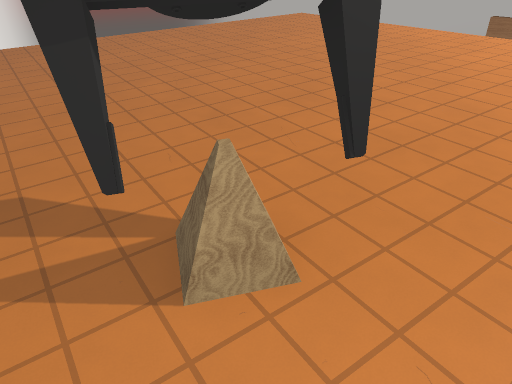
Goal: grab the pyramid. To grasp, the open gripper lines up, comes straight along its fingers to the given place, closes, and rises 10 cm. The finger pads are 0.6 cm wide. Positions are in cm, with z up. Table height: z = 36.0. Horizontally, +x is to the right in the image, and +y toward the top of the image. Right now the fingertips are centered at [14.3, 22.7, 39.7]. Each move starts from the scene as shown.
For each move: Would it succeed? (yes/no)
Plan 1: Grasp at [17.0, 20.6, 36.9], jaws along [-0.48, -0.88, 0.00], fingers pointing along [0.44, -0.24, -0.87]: no
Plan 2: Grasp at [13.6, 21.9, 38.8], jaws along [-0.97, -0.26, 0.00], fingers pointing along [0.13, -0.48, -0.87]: yes
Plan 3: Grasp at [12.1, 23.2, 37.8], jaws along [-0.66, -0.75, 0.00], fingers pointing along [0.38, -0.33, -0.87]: no
